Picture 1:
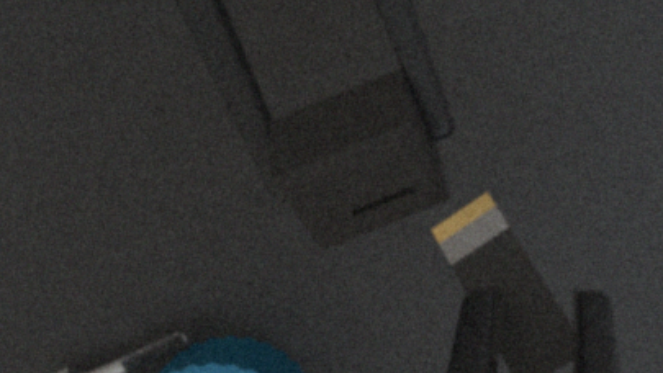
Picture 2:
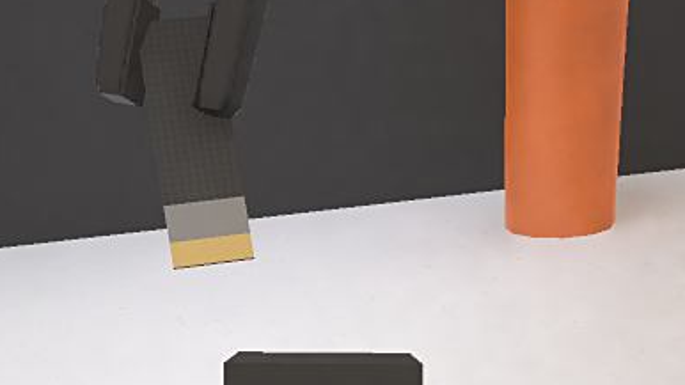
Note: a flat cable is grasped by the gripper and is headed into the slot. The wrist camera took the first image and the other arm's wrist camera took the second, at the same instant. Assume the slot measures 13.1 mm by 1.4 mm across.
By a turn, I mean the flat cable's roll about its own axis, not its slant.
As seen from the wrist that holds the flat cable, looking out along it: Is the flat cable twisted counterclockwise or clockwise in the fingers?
Counterclockwise
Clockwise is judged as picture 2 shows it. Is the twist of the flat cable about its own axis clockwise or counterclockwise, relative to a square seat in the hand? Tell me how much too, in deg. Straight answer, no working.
23 degrees clockwise
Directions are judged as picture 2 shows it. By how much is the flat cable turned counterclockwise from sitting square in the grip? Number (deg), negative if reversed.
-23
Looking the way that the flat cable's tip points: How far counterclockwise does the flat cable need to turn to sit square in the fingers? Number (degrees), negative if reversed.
-23
